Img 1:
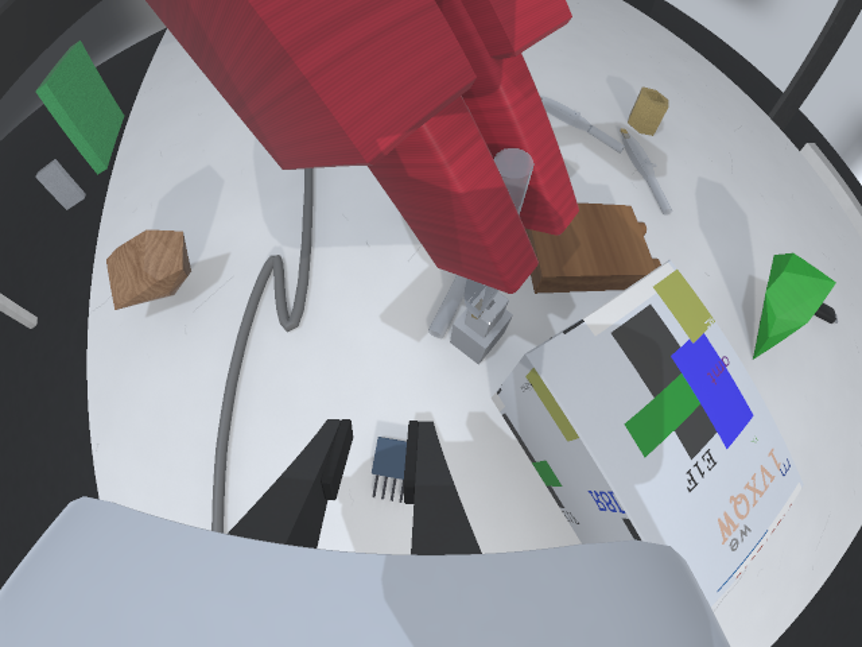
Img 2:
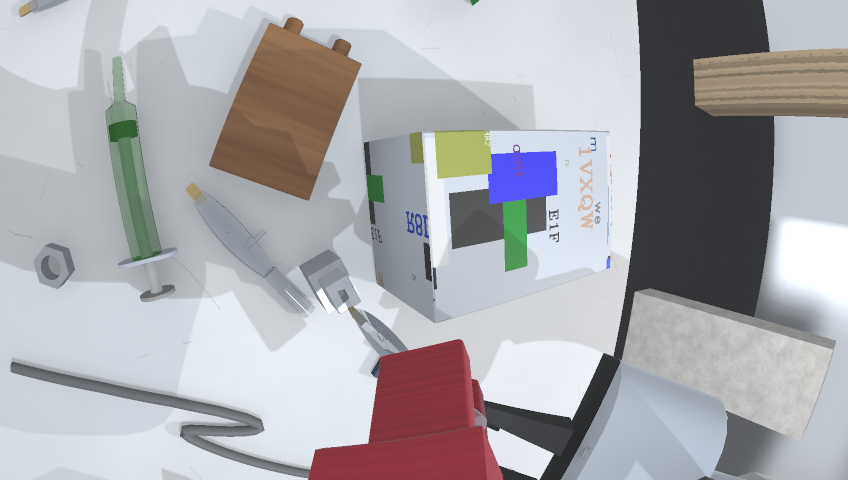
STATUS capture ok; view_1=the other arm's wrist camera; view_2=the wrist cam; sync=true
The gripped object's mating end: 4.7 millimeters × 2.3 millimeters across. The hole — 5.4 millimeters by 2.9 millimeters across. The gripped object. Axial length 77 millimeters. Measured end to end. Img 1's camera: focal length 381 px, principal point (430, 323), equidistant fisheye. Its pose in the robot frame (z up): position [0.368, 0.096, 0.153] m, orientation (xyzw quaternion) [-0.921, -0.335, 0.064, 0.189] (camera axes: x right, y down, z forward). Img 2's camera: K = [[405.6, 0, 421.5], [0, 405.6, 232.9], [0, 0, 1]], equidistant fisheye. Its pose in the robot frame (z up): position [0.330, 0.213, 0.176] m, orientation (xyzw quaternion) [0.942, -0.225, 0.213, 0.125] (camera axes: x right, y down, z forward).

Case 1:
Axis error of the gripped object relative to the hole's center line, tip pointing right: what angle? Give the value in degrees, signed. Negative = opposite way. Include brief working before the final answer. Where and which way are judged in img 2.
Tip at (351, 310)
30 mm back along its center line: (386, 345)
If it were straight, that would be at (380, 339)
The difference has a component of 6.5 px right
At about 2.95 px/mm, that's 6.5 / 2.95 = 2.2 mm
Its rear end leans asin(2.2 / 30) = 4° that way, so its tip points left
Answer: -4
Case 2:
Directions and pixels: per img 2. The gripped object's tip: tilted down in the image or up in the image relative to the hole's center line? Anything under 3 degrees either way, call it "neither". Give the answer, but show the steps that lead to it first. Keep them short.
Tip at (351, 310)
30 mm back along its center line: (386, 345)
If it were straight, that would be at (380, 339)
The difference has a component of 7.1 px down in the image
At about 2.83 px/mm, that's 7.1 / 2.83 = 2.5 mm
Its rear end leans asin(2.5 / 30) = 5° that way, so its tip points up in the image
Answer: up
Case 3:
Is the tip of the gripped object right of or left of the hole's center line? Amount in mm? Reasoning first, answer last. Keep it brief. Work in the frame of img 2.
Tip at (351, 310), hole at (343, 295)
Gap along the axis ≈ 1.0 mm
Pushed straight in, it lands at (350, 309)
Its miss has a component of 6.1 px right
Scale that way ≈ 2.52 px/mm
Offset = 6.1 / 2.52 = 2.4 mm
Answer: right, 2.4 mm
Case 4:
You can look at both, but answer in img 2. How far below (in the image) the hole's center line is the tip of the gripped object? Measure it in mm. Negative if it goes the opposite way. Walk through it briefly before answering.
Tip at (351, 310), hole at (343, 295)
Gap along the axis ≈ 1.0 mm
Pushed straight in, it lands at (350, 309)
Its miss has a component of 14.8 px down in the image
Scale that way ≈ 2.48 px/mm
Offset = 14.8 / 2.48 = 6.0 mm
Answer: 6.0
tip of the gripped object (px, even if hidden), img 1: (477, 314)
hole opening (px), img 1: (488, 303)
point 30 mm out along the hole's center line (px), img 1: (504, 256)
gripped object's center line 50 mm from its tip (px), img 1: (495, 242)
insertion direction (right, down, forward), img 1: [-0.01, 0.39, 0.92]
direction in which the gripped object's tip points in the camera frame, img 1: [0.03, 0.30, 0.95]
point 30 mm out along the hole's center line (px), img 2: (371, 322)
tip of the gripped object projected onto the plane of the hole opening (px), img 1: (477, 315)
